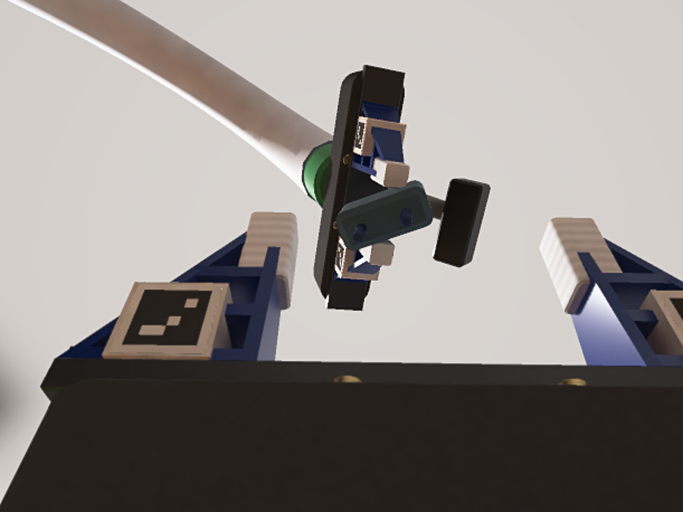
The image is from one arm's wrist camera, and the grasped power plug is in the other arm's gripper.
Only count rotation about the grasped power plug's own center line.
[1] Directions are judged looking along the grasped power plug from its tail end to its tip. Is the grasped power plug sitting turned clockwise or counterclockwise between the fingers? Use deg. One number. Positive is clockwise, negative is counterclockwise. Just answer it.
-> 30
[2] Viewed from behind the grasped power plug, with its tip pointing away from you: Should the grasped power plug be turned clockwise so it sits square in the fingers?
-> No
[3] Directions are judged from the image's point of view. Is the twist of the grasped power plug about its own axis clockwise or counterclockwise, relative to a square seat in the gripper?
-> Counterclockwise
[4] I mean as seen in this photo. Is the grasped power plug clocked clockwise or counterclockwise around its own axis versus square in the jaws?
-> Counterclockwise
